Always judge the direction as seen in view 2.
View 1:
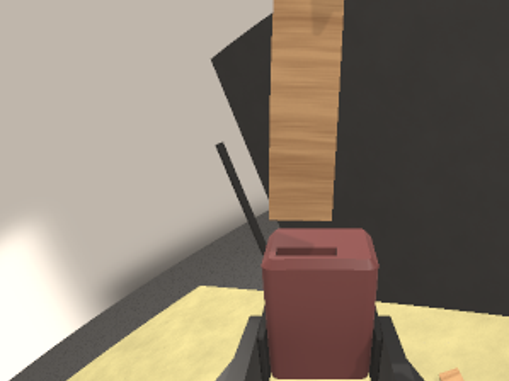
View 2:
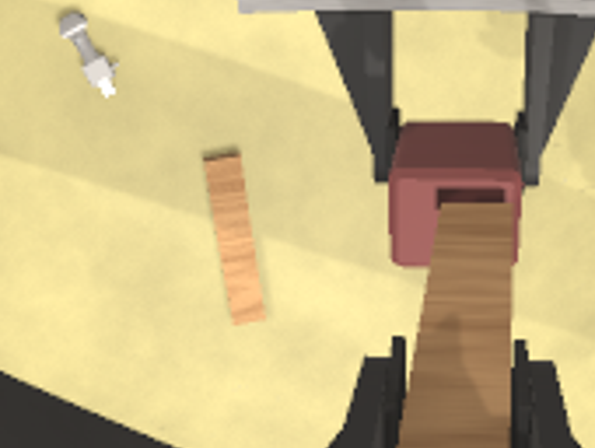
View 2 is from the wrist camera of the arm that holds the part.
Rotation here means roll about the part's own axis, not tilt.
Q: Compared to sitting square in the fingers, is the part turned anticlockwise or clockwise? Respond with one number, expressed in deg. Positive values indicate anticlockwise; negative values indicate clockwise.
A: 3
